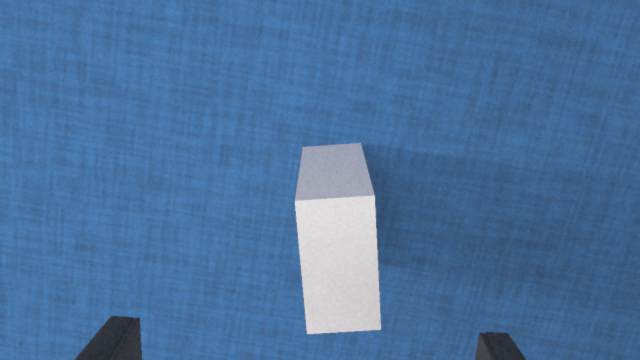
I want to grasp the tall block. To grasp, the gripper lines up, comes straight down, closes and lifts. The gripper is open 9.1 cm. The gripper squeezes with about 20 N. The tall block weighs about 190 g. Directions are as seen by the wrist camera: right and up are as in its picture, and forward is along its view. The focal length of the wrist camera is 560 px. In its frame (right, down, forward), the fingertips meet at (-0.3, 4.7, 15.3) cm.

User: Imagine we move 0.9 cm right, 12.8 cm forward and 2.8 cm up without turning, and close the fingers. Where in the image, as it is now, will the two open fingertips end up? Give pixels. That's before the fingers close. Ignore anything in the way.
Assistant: (241, 212) and (422, 220)

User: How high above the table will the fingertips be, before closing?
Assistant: 6.1 cm

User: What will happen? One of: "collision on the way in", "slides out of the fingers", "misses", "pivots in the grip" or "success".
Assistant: success

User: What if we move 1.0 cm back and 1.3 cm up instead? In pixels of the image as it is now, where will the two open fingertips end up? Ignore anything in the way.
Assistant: (129, 305) and (485, 320)

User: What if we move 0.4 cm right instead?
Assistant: (156, 344) and (488, 358)

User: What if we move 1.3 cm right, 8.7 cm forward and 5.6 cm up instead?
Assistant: (236, 154) and (448, 163)

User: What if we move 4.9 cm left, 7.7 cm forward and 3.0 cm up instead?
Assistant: (82, 215) and (304, 225)

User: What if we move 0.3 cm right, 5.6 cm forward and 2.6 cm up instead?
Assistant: (199, 229) and (442, 240)

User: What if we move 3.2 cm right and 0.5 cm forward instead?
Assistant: (261, 339) and (584, 352)
